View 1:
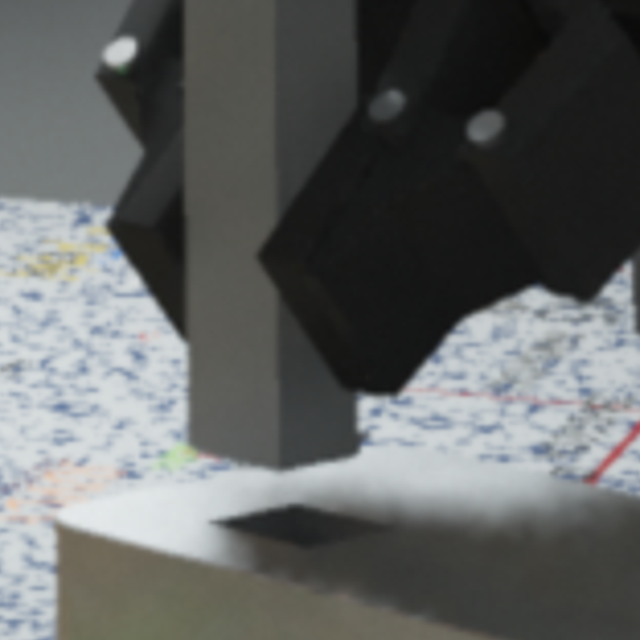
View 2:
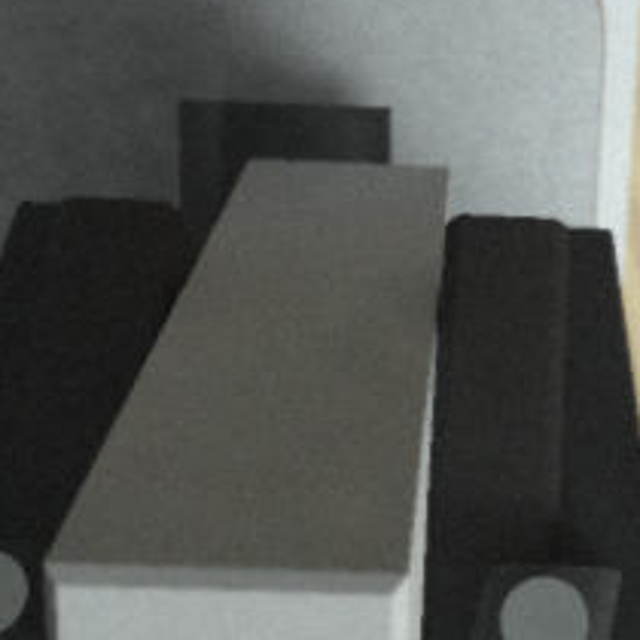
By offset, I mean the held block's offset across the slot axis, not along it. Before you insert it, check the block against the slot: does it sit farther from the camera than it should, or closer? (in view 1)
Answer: Farther
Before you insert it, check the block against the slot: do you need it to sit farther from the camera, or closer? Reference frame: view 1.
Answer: Closer
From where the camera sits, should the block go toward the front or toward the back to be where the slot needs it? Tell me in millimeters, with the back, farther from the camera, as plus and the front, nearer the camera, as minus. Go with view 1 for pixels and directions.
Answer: -4.9 mm
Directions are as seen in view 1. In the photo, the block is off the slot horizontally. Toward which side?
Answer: The left side
